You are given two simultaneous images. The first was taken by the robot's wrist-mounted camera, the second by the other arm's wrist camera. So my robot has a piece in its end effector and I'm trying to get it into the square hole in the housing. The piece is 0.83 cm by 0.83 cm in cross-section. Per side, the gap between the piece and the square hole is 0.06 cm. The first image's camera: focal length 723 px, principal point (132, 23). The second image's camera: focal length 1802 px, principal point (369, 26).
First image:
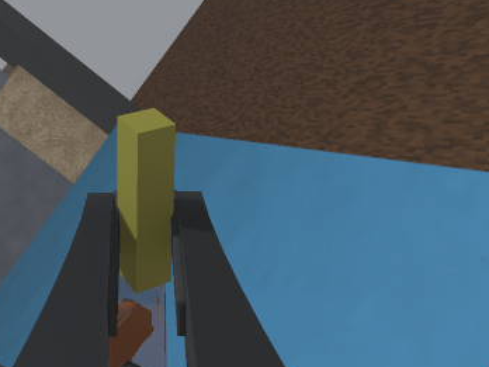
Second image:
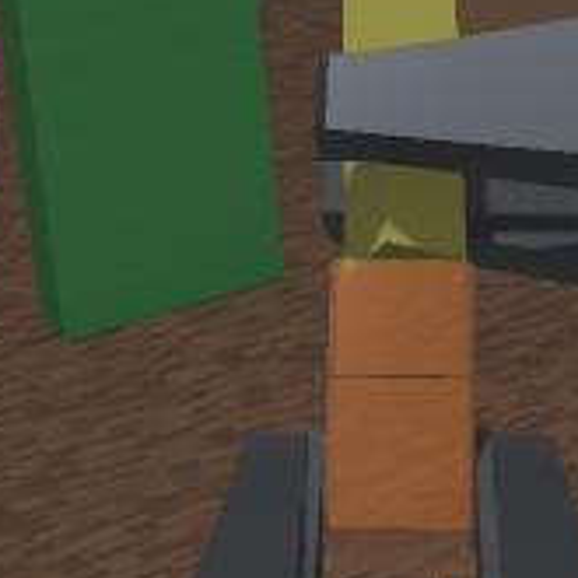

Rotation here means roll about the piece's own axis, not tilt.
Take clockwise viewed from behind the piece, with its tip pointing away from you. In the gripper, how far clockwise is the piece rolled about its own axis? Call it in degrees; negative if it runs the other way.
-29
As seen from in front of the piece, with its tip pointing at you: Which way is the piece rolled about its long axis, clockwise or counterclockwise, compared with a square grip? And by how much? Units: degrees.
clockwise, 29°
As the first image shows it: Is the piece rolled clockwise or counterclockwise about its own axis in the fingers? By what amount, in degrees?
counterclockwise, 29°
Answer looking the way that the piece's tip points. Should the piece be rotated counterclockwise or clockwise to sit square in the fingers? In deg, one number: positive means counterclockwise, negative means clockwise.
-29
